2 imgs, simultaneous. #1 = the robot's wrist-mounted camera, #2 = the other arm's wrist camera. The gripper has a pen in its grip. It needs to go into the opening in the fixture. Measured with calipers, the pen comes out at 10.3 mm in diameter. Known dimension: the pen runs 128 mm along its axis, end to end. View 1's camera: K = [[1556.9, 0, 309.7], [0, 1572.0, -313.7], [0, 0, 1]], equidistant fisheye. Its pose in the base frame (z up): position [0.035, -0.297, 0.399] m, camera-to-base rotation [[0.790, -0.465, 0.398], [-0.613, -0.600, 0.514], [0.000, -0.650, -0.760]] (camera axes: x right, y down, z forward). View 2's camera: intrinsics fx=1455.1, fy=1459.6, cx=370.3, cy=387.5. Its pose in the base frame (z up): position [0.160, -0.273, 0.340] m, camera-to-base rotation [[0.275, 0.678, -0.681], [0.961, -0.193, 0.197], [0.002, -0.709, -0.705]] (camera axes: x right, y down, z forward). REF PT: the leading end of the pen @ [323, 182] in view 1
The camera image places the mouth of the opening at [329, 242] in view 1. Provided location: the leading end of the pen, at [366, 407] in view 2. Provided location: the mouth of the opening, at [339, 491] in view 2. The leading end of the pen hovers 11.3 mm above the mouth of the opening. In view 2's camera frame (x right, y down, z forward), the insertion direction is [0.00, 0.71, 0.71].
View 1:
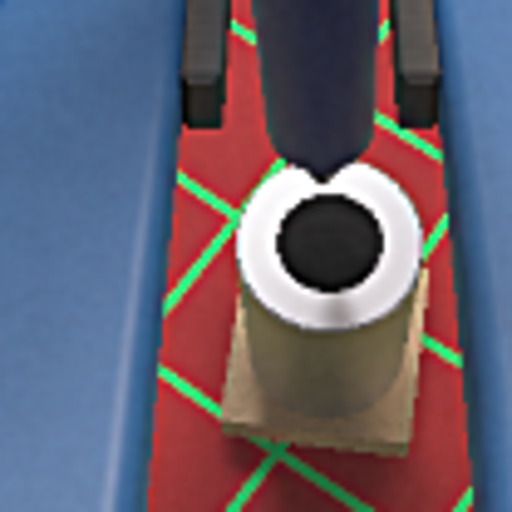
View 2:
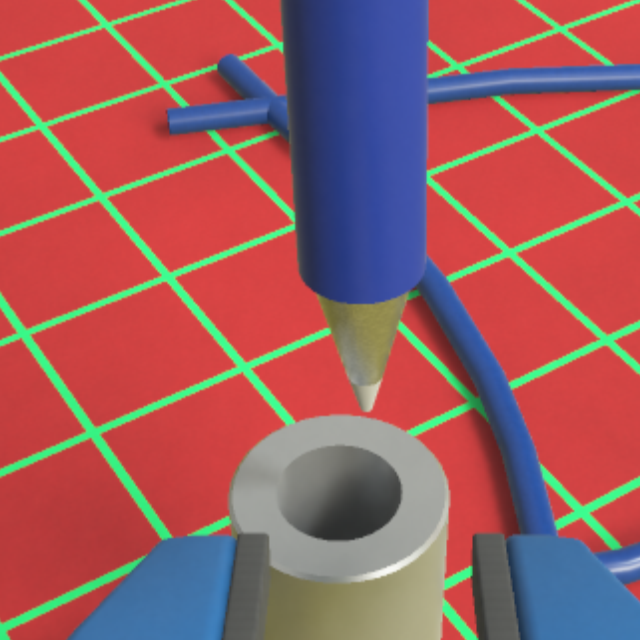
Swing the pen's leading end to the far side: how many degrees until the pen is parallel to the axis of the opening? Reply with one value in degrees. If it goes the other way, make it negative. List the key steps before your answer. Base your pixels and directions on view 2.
If it were straight, the pen would be seen about 44° from end-on
It's seen about 46° from end-on
Its top leans 46 - 44 = 2° to the far side, so its leading end points to the near side
=> 2
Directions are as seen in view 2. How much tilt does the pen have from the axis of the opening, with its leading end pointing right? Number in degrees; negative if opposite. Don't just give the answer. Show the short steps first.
Leading end at [366, 407]
30 mm back along its center line: [357, 111]
If it were straight, that would be at [366, 118]
The difference has a component of 8.4 px left
At about 13.68 px/mm, that's 8.4 / 13.68 = 0.6 mm
Its top leans asin(0.6 / 30) = 1° that way, so its leading end points right
=> 1
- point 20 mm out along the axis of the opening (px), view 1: [332, 171]
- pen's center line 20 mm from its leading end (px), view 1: [319, 105]
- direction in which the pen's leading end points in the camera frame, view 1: [0.02, 0.63, 0.78]
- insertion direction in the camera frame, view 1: [0.00, 0.65, 0.76]
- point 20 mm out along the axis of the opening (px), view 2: [335, 332]
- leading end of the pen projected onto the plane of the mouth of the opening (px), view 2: [366, 492]
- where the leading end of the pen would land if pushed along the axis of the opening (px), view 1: [322, 221]
